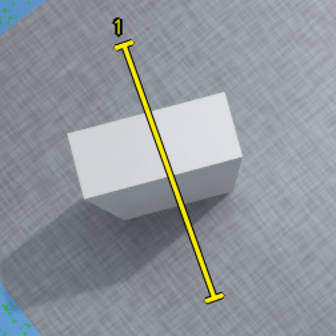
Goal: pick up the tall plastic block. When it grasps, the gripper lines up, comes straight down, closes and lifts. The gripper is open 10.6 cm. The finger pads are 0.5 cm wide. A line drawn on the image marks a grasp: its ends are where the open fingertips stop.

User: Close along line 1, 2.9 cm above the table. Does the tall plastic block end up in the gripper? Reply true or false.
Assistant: true
